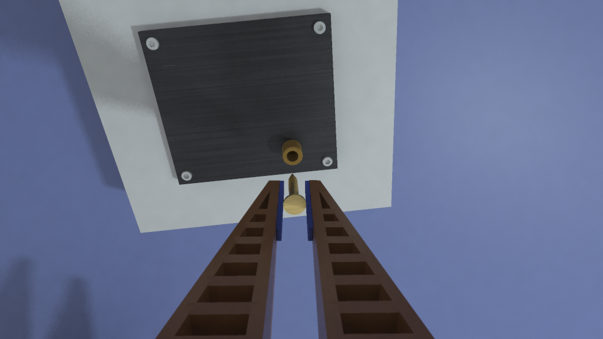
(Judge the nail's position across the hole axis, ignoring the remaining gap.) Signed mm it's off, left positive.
0.8 mm
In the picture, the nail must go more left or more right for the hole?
More right
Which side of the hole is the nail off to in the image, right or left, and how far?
Left, 0.8 mm
